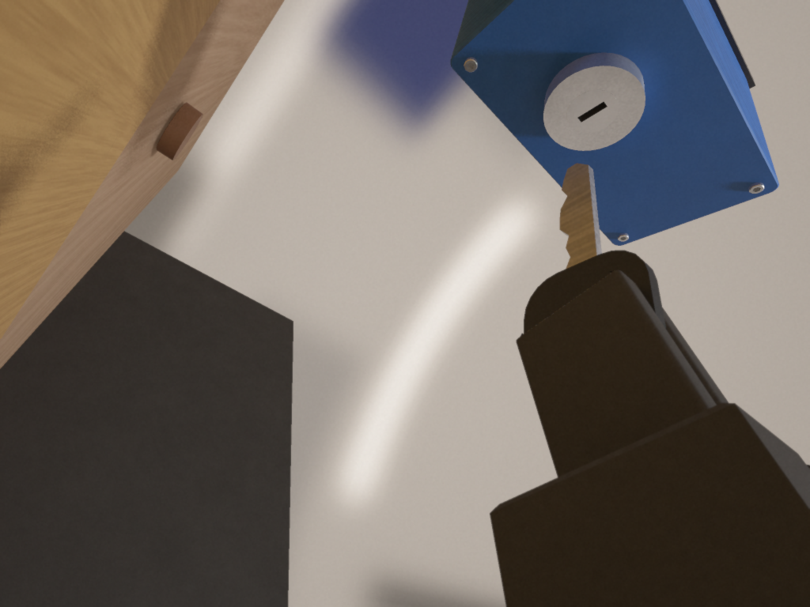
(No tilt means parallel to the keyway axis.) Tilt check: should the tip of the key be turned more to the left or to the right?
right
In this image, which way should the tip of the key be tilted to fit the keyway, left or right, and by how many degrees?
Right, 4 degrees
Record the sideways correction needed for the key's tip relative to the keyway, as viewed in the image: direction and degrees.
Right, 4°
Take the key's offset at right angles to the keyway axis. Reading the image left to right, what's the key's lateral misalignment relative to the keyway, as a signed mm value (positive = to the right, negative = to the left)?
-4.1 mm
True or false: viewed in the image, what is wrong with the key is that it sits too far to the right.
False
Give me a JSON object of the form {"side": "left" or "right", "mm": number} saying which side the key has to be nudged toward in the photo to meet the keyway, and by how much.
{"side": "right", "mm": 4.1}
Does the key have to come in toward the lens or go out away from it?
out
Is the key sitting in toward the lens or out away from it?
in
